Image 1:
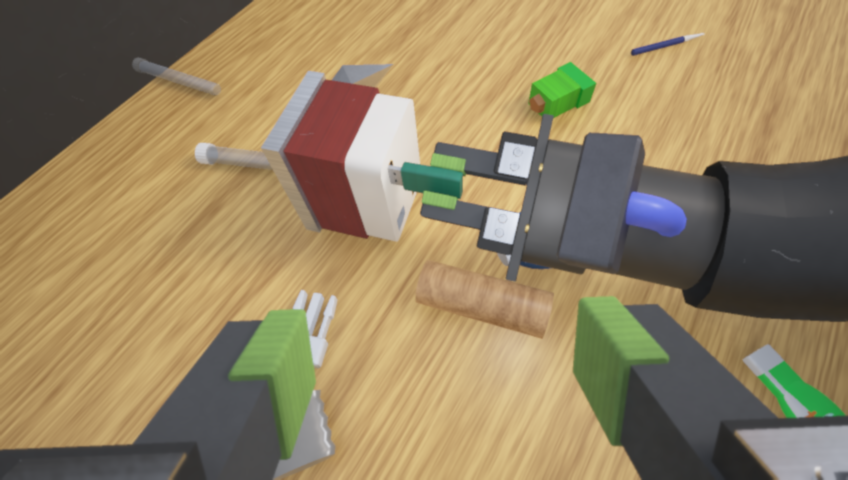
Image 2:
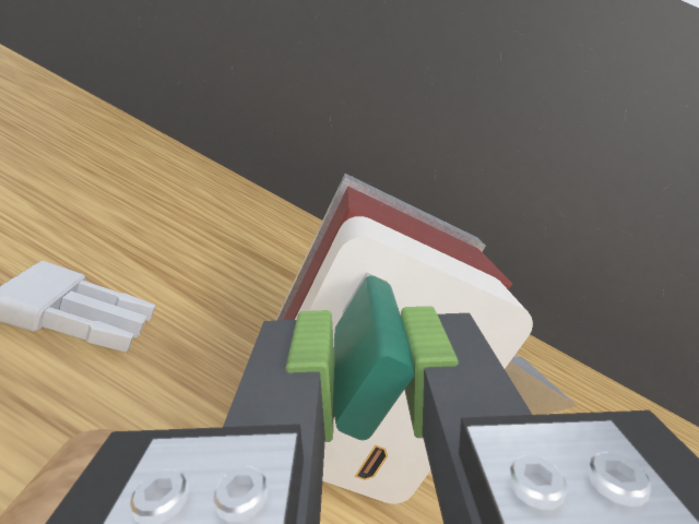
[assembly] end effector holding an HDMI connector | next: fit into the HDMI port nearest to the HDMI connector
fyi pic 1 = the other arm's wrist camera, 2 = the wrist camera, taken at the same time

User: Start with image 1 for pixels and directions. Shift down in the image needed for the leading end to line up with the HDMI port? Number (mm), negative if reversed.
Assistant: -3
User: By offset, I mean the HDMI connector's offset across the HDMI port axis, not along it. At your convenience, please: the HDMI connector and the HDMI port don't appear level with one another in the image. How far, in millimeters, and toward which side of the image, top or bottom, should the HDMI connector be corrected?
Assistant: Toward the top, 3 mm
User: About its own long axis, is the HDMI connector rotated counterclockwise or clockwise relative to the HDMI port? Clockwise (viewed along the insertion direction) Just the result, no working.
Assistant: Clockwise
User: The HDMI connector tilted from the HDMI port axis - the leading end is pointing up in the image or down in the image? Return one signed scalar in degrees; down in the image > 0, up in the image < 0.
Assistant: 1
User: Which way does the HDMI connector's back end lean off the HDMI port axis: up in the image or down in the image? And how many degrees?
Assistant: 1° up
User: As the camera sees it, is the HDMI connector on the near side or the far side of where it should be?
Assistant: the near side
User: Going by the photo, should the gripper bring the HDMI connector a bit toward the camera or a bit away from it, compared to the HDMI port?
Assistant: A bit away from the camera, 3 mm.
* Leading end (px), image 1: (390, 173)
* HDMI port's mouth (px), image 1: (391, 169)
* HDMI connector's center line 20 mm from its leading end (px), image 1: (421, 179)
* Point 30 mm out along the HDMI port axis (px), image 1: (438, 178)
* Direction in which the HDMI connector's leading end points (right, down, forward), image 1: [-0.95, -0.20, 0.22]
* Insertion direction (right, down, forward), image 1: [-0.96, -0.22, 0.20]
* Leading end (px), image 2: (360, 295)
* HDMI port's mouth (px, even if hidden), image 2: (372, 303)
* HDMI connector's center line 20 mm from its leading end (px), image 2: (365, 329)
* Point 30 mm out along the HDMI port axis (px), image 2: (380, 366)
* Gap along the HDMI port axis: 0 mm
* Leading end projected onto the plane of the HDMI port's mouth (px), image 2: (360, 294)
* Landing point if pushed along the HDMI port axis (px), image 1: (389, 173)
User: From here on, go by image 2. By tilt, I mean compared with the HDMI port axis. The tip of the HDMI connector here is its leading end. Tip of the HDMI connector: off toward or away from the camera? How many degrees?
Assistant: Away, 2°
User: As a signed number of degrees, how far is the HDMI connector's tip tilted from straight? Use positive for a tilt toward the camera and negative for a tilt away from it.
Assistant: -2°
